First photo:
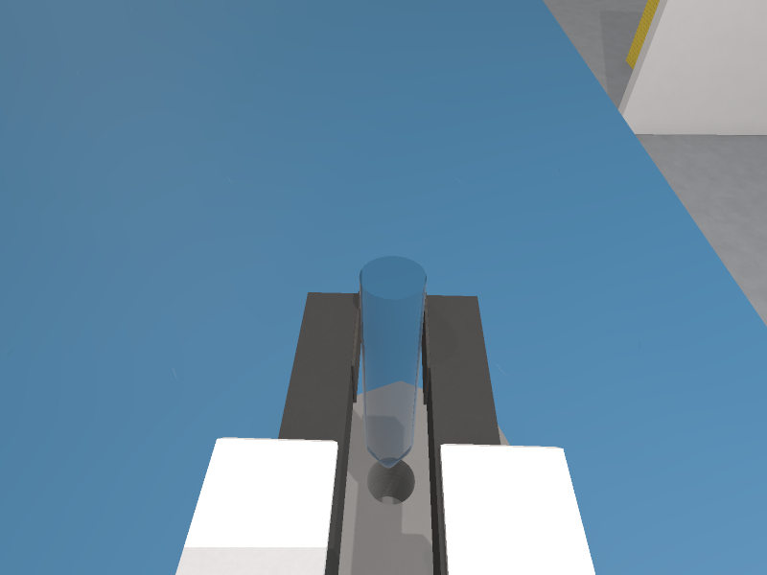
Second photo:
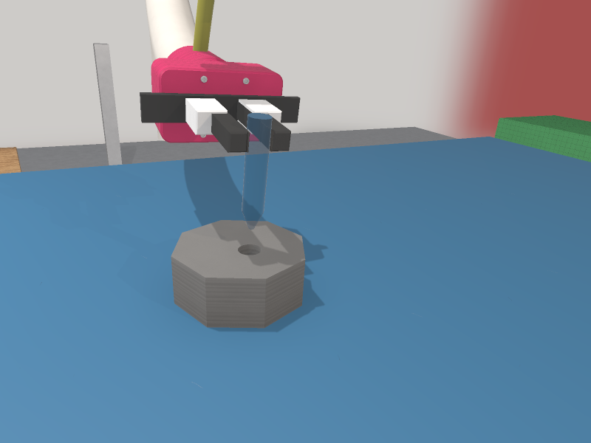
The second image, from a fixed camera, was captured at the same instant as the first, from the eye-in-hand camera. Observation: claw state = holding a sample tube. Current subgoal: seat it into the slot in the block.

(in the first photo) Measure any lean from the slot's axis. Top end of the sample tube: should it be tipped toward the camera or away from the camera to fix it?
toward

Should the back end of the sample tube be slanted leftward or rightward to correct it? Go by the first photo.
It should be slanted rightward.

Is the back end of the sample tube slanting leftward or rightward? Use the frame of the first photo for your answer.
It slants leftward.

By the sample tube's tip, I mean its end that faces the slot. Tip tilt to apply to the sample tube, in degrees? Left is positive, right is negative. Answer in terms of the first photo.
+2°

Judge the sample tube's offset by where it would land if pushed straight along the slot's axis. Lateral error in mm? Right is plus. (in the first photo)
-1 mm

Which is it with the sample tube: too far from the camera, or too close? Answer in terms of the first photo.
Too close to the camera, 1 mm.
